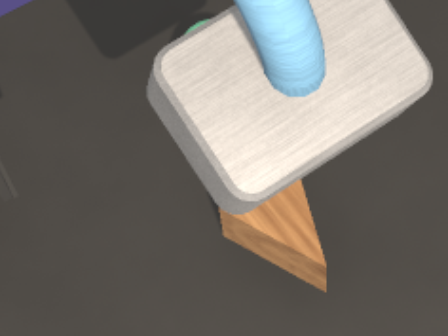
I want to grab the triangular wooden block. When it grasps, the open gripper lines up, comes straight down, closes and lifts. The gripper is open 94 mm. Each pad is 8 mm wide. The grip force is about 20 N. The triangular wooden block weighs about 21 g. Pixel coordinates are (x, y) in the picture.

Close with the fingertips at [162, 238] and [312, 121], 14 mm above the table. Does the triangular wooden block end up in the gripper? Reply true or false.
false
